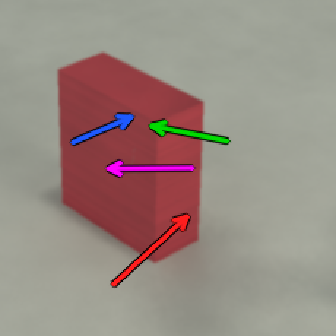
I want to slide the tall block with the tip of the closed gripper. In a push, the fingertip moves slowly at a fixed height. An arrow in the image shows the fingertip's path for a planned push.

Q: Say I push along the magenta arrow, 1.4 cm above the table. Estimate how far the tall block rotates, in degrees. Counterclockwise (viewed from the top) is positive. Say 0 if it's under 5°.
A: 18
